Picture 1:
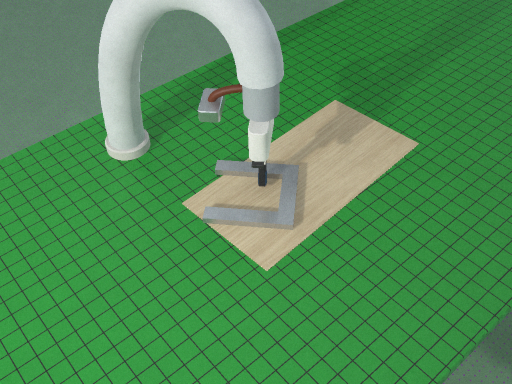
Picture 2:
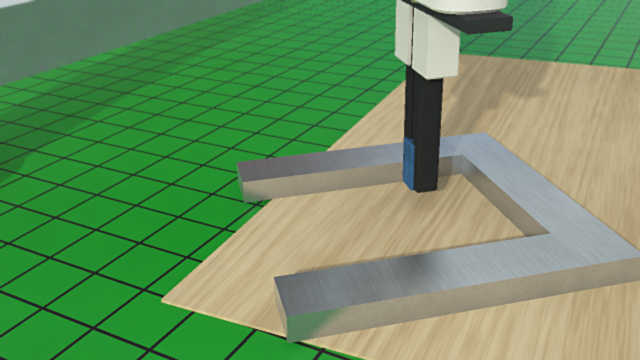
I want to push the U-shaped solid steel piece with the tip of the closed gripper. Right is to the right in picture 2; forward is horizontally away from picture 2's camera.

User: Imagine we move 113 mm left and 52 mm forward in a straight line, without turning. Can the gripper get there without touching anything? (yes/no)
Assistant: no
